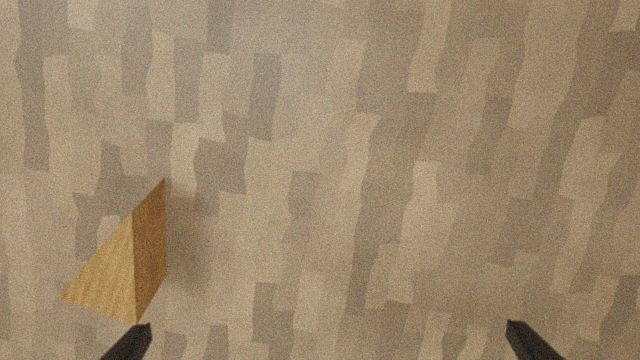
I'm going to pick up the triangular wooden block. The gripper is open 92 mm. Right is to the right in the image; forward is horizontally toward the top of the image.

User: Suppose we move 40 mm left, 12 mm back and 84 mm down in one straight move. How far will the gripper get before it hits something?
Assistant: About 65 mm
